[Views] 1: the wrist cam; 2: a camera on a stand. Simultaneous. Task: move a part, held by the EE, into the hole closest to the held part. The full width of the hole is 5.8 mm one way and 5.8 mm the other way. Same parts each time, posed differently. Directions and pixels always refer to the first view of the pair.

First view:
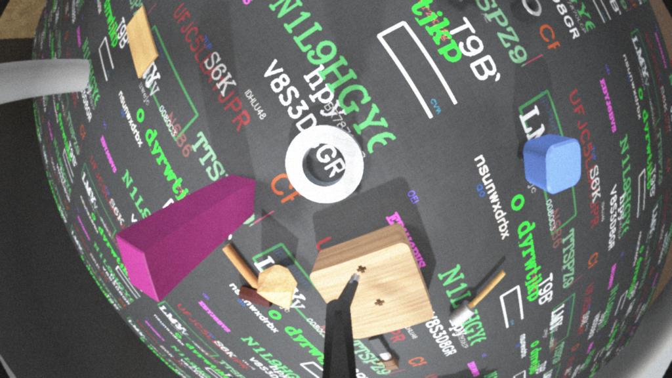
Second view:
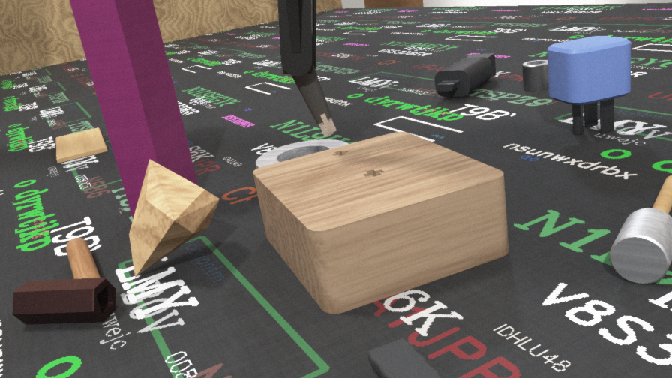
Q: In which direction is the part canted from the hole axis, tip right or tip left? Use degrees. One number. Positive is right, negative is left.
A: 13
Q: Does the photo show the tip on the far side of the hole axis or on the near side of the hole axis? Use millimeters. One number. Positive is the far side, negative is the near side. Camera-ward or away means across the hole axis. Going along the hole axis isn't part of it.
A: -0.9
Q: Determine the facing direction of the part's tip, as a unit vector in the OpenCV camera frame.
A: [0.36, -0.37, 0.86]
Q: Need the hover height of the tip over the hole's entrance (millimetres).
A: 8.0 mm

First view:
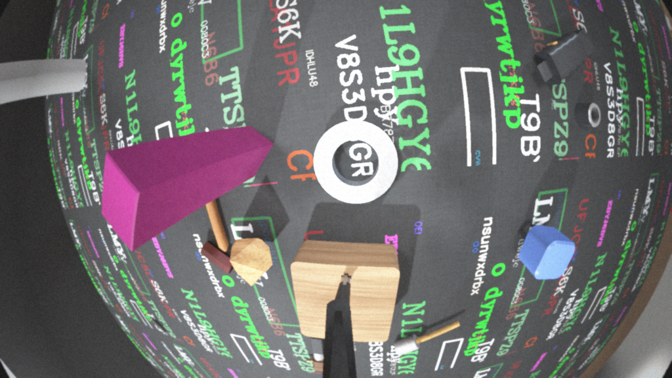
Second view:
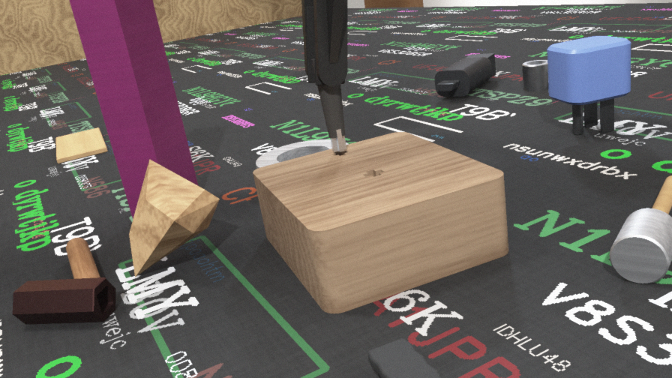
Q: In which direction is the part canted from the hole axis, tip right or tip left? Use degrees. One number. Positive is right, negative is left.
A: 0
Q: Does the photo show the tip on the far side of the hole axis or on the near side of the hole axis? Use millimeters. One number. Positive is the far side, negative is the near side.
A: 0.0
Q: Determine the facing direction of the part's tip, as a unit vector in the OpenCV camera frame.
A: [0.14, -0.29, 0.95]
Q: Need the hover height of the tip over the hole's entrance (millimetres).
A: 1.3 mm

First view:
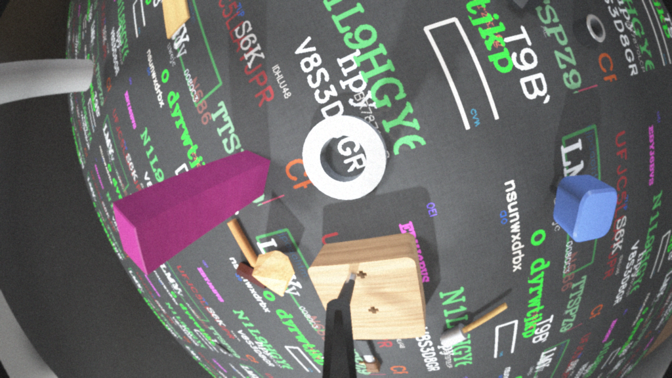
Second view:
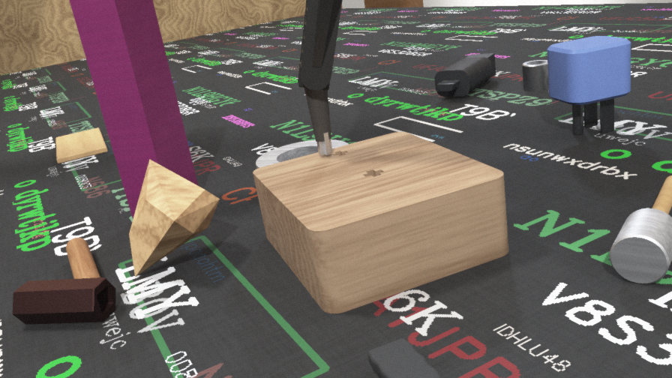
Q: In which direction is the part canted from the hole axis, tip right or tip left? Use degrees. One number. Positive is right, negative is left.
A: -1
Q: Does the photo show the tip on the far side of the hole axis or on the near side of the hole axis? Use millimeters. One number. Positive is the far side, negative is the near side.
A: 1.9
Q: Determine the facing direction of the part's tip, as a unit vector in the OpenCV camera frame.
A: [0.27, -0.37, 0.89]
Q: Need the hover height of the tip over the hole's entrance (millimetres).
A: 1.2 mm

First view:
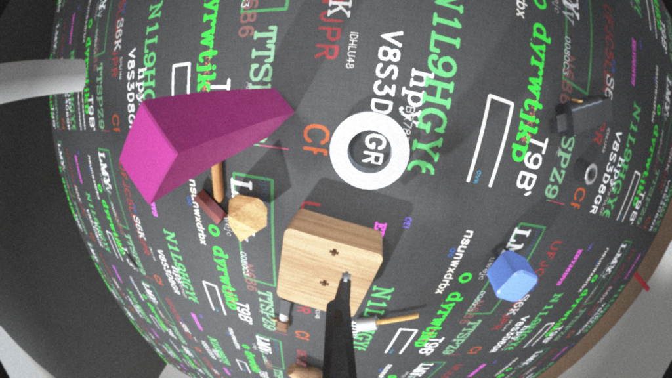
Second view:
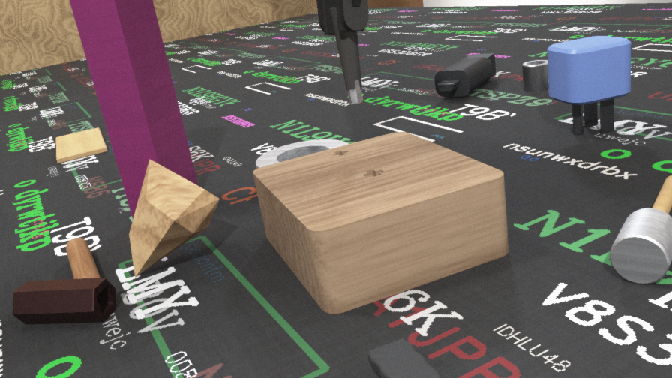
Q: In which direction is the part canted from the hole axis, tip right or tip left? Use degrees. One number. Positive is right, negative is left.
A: 0
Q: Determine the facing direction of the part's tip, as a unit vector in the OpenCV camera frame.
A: [0.15, -0.40, 0.91]
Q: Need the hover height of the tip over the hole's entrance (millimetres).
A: 17.2 mm

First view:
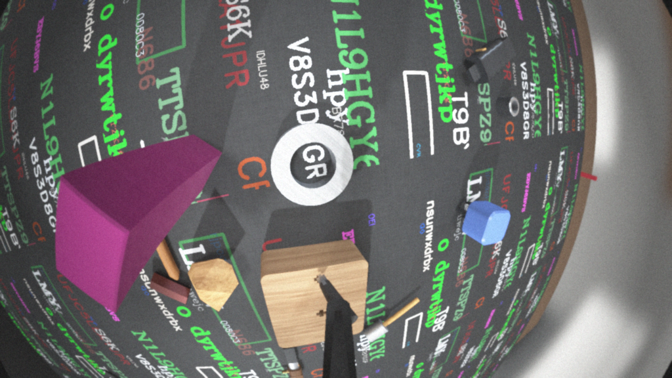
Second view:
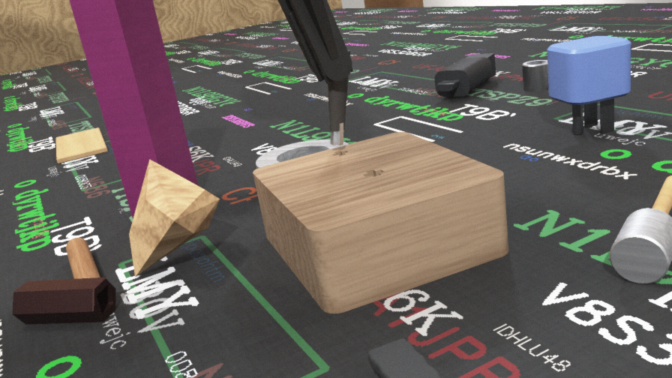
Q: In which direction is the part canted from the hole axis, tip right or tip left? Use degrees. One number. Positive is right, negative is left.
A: -8
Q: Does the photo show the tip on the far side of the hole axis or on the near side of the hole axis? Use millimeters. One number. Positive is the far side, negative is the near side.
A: -3.3
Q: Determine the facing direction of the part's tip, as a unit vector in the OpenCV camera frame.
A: [-0.42, -0.33, 0.85]
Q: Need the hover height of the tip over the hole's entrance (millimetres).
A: 2.9 mm
